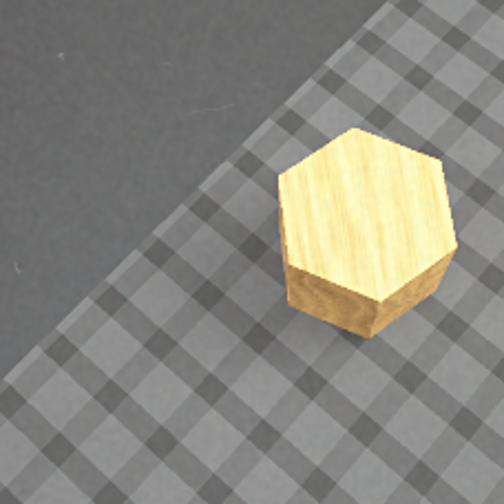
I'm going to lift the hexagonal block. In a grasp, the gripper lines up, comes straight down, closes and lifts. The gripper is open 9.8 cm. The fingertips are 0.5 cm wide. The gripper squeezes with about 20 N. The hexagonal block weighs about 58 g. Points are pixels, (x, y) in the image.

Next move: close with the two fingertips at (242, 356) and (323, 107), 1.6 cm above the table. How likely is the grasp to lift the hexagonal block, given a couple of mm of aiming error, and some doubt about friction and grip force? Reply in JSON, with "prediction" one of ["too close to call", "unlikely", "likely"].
{"prediction": "unlikely"}
